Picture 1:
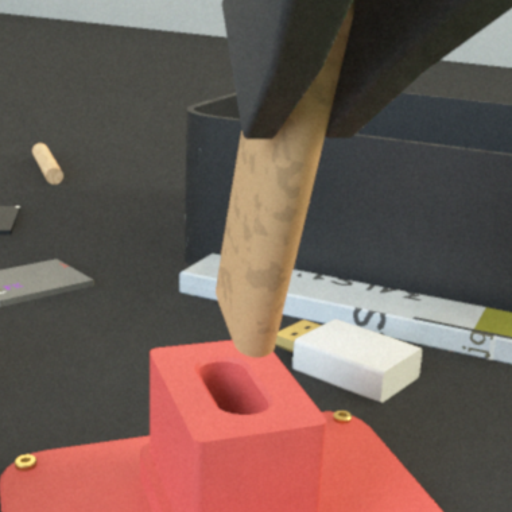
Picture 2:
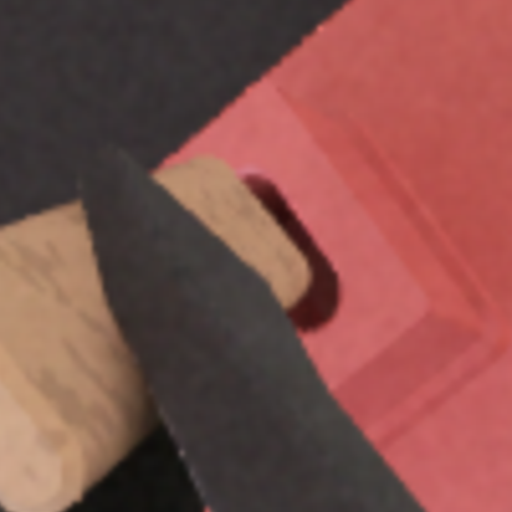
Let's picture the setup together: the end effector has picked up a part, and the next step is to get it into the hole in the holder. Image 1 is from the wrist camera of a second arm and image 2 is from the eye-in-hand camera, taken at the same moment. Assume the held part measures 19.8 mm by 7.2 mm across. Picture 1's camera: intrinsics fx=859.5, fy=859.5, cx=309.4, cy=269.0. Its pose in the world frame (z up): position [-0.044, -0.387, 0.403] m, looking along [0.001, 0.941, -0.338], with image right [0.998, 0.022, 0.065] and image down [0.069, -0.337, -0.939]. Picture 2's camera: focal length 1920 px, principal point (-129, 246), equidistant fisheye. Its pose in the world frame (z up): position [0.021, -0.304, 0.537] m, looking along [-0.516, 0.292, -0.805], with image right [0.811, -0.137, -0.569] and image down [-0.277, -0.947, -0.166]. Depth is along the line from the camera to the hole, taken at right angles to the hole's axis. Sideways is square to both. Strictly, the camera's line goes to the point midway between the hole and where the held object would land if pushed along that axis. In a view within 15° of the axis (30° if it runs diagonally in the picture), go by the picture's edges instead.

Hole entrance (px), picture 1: (232, 383)
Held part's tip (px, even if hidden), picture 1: (243, 321)
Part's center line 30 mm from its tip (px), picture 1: (270, 184)
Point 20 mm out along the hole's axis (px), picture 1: (236, 281)
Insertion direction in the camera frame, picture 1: [-0.07, 0.94, 0.34]
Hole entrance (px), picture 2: (274, 250)
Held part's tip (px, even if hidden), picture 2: (244, 229)
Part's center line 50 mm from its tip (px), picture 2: (136, 294)
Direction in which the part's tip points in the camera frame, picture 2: [0.37, -0.12, 0.92]
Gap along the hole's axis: 12 mm
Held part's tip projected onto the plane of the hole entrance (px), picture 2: (286, 248)
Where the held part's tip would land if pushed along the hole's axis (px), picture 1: (240, 384)
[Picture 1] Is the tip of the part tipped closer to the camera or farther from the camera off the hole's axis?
Farther
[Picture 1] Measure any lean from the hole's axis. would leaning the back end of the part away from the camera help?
yes
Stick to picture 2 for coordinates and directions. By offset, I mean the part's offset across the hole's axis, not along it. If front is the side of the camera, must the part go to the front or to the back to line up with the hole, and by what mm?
To the back, 1 mm.
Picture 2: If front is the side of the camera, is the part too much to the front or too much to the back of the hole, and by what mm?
Too much to the front, 1 mm.
